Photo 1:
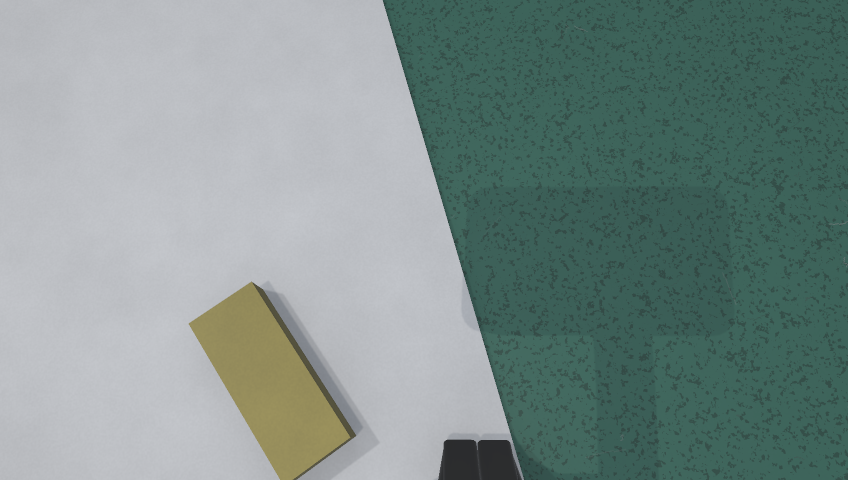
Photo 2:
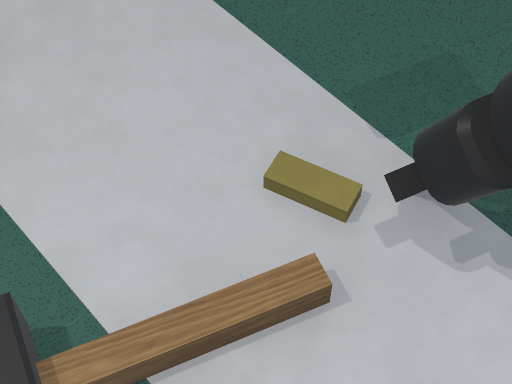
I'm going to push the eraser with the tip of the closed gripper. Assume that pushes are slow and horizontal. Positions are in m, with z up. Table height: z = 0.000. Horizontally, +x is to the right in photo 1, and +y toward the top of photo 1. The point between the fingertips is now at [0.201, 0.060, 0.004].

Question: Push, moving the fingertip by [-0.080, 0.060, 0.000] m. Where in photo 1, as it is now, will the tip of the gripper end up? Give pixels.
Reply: [232, 267]

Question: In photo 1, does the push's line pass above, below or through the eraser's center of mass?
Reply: Above it

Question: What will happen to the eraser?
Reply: It slides, and turns counterclockwise by about 10° (seen from above).

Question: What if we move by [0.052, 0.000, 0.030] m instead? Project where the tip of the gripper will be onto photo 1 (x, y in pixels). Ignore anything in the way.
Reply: [691, 469]
